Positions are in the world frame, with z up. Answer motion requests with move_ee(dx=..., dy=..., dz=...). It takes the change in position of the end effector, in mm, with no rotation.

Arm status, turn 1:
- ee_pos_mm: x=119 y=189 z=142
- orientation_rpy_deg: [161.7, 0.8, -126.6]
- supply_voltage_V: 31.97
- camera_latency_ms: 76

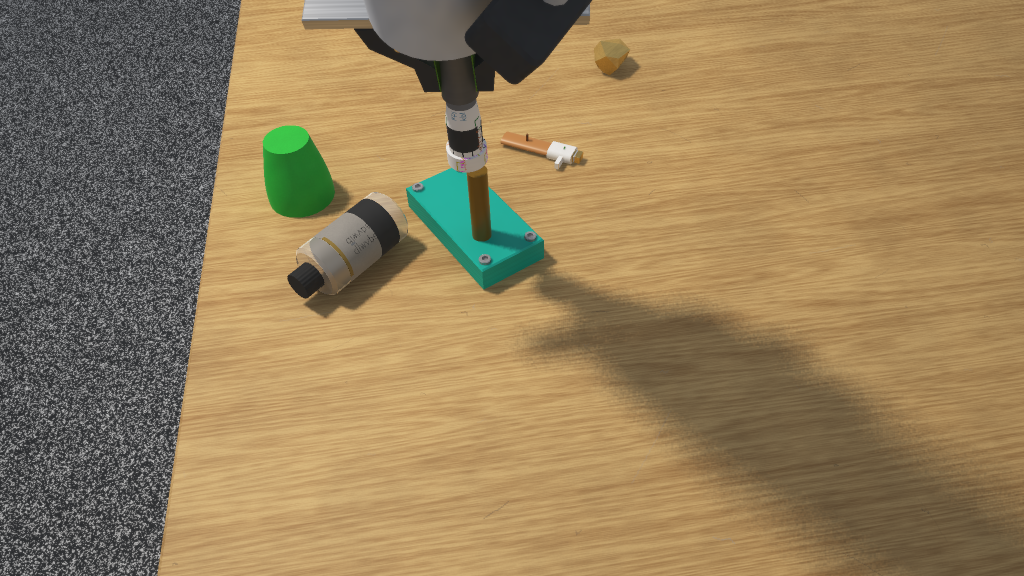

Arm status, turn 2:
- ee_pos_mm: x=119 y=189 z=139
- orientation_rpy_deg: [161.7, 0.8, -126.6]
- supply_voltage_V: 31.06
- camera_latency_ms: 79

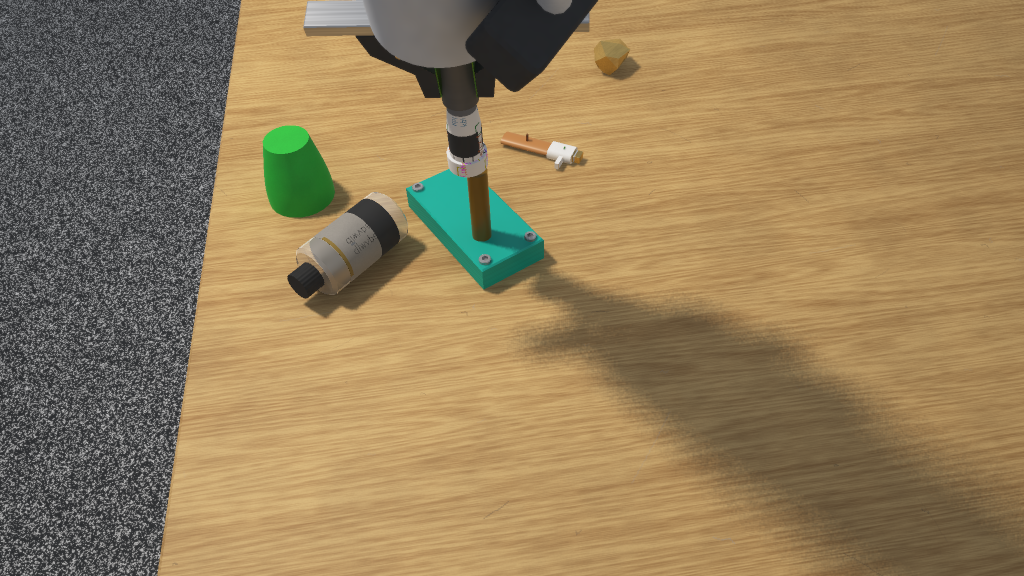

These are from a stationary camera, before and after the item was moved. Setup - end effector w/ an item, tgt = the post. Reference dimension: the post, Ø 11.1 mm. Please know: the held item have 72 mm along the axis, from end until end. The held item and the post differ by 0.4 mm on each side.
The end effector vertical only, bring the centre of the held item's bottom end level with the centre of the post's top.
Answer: move_ee(dx=0, dy=0, dz=-13)
